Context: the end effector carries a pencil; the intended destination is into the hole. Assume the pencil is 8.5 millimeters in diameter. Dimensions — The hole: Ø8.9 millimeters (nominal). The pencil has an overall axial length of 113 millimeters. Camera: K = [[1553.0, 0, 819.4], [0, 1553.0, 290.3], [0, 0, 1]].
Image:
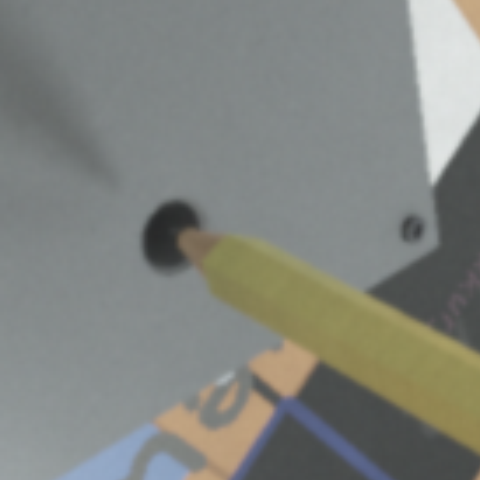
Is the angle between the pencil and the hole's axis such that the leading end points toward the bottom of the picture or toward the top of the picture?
Up

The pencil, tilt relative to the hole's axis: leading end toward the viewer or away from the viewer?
Away

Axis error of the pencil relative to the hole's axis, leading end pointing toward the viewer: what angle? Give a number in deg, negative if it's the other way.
-11

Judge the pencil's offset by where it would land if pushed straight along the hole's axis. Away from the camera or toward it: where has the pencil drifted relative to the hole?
Toward it

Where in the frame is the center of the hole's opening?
[175, 236]

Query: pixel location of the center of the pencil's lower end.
[173, 231]

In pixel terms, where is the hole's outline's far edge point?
[200, 245]

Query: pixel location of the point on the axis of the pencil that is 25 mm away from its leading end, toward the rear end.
[287, 295]

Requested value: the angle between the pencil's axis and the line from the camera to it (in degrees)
33°

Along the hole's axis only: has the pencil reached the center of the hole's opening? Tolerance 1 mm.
No

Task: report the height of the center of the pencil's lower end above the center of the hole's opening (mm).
6 mm

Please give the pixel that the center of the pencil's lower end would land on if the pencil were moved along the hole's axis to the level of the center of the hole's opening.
[137, 219]

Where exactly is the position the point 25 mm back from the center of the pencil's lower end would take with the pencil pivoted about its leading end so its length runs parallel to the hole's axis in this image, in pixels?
[327, 286]
